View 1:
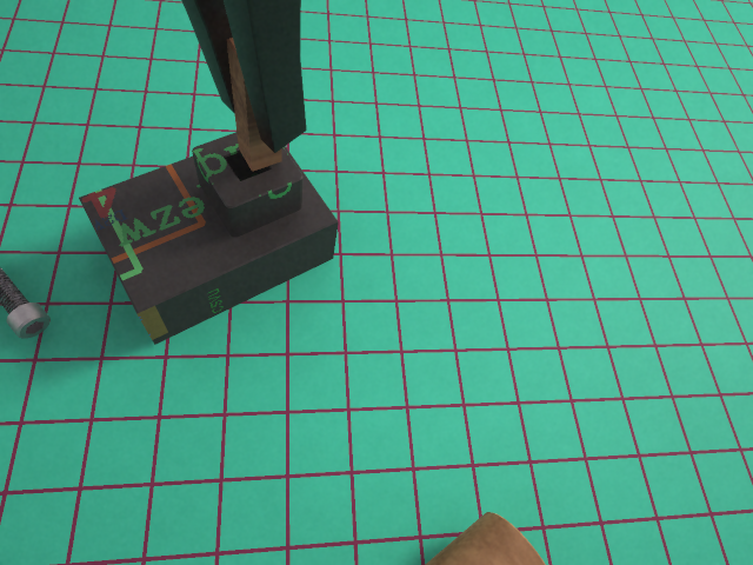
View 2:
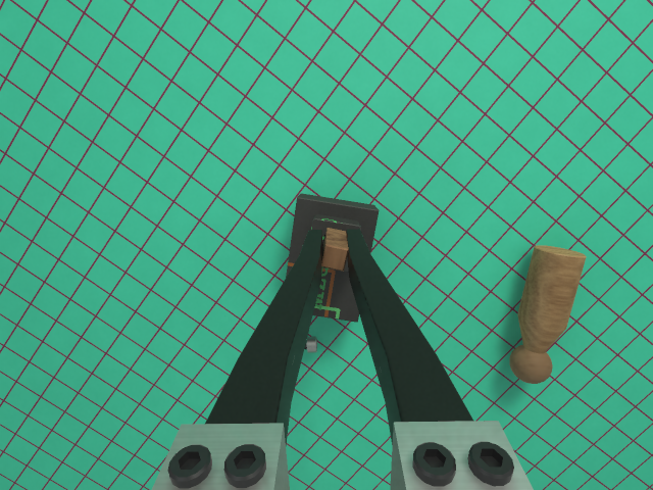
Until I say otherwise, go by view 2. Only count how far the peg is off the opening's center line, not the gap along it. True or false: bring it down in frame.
True

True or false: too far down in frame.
False

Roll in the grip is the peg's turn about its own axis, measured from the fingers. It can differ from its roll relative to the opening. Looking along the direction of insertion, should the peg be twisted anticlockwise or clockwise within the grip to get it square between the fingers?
anticlockwise
